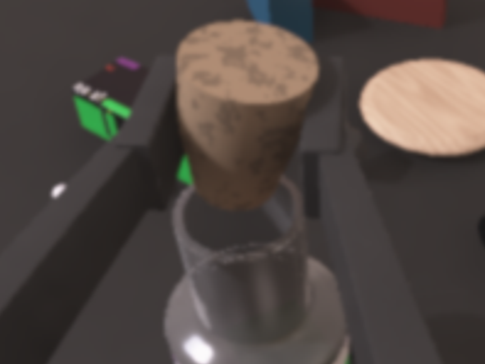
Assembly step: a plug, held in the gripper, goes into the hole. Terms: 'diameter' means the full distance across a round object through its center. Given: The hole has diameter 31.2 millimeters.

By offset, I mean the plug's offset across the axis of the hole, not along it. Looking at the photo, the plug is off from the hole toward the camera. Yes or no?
No
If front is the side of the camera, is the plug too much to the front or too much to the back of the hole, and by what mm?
Too much to the back, 5 mm.
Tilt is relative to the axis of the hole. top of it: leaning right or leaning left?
right
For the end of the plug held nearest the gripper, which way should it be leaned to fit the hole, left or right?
left
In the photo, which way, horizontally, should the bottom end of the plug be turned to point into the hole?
Right
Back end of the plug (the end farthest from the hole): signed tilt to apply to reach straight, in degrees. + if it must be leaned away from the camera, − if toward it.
4°
